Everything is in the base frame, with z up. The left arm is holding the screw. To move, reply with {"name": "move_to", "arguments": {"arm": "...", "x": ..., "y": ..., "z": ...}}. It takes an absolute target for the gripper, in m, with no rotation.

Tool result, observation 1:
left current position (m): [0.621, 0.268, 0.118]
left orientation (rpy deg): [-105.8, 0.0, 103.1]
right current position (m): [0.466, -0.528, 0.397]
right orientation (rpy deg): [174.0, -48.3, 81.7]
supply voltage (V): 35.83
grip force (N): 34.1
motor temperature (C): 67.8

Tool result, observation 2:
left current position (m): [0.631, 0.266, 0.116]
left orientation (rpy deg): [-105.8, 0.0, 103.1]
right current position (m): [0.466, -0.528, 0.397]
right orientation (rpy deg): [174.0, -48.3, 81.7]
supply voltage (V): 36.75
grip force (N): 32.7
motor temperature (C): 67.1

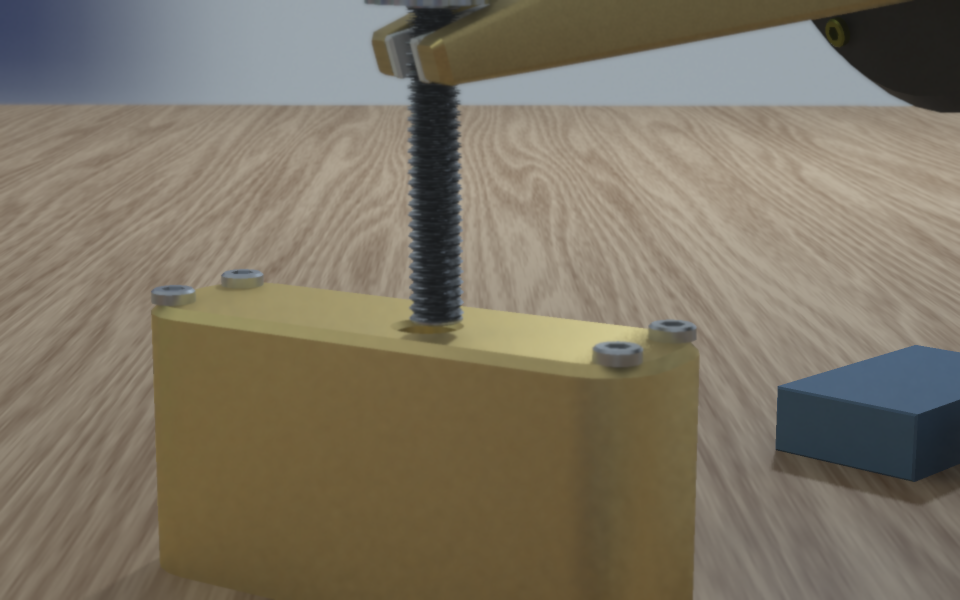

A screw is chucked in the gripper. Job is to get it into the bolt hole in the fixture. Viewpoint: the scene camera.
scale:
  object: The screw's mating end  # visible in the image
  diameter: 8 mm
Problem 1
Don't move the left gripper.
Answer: {"name": "move_to", "arguments": {"arm": "left", "x": 0.631, "y": 0.266, "z": 0.116}}
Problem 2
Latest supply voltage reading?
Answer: 36.75 V
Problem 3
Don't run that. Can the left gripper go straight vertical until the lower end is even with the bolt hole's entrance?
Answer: {"name": "move_to", "arguments": {"arm": "left", "x": 0.631, "y": 0.266, "z": 0.114}}
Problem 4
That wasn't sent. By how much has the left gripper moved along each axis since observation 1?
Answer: [0.010, -0.002, -0.002]
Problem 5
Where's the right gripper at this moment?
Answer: [0.466, -0.528, 0.397]
